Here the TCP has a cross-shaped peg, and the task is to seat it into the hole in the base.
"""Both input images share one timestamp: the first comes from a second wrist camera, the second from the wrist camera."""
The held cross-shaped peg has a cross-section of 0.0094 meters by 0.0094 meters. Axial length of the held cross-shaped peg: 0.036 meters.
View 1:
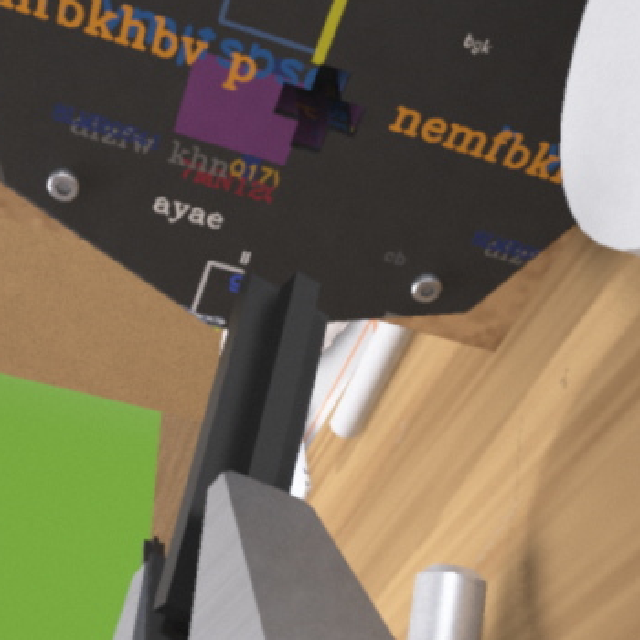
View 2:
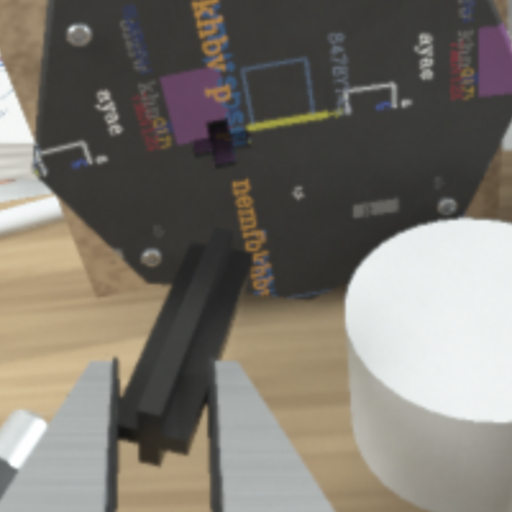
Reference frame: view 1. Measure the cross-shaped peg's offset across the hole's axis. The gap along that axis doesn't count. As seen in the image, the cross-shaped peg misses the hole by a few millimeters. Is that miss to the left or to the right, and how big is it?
To the left, 5 mm

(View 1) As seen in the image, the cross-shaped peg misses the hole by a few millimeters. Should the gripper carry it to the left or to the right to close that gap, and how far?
To the right, 5 mm

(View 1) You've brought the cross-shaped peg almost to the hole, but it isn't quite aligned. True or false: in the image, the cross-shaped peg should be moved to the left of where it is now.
False

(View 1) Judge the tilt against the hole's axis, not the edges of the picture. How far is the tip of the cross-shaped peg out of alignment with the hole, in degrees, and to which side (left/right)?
14 degrees, right

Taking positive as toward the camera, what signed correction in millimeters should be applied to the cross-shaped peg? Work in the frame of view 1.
+1 mm

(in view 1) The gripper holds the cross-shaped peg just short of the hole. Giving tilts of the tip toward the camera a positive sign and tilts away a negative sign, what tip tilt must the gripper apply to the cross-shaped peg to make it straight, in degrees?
-13°

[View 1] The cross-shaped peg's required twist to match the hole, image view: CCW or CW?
CCW

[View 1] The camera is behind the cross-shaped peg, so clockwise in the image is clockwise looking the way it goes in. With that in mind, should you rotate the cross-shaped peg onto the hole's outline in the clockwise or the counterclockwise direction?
Rotate it in the counterclockwise direction.
